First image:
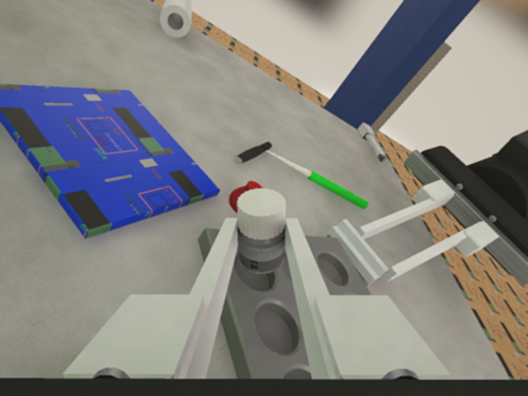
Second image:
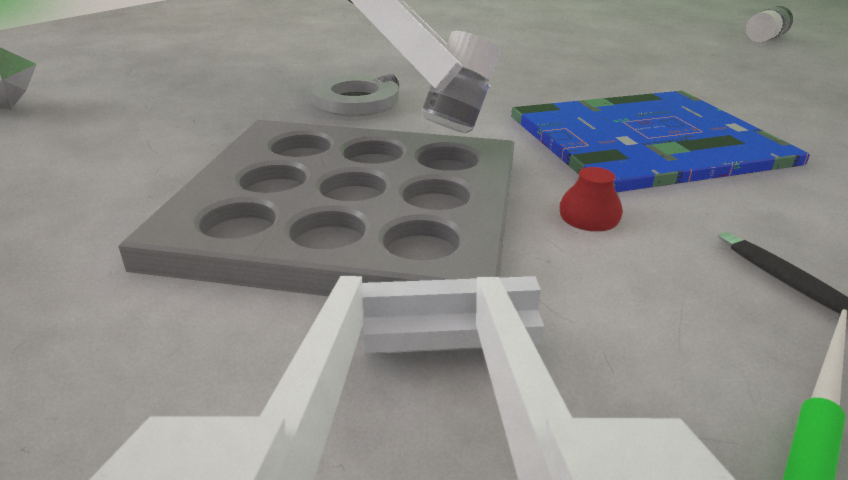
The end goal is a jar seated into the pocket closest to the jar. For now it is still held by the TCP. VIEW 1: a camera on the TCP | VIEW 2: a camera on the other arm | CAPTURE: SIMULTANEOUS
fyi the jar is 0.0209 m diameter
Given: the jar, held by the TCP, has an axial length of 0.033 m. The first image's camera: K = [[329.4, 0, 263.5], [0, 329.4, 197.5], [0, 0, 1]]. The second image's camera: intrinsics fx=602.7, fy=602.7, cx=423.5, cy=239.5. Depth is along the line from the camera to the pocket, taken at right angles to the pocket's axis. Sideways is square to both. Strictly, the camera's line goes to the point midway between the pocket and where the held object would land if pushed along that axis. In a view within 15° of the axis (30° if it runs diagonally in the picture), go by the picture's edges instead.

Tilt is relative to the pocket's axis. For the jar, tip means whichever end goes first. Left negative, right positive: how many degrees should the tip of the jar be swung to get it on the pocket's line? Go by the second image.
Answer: 18°

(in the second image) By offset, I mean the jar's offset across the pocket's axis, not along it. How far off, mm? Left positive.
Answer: 1.5 mm

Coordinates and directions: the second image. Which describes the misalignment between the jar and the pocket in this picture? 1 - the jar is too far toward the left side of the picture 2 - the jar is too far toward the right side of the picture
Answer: 1

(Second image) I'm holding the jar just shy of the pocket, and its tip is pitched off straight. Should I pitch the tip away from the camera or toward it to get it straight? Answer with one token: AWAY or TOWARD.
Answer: AWAY

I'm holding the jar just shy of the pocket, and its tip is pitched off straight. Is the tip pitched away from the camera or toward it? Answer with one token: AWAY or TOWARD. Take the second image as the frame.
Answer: TOWARD

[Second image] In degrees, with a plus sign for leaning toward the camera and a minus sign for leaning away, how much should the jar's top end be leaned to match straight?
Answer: +25°

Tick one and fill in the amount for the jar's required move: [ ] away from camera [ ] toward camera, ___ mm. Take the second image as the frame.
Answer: Toward camera, 4.7 mm

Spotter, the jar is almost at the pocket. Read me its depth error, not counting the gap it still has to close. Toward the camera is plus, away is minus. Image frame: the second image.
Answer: -4.7 mm
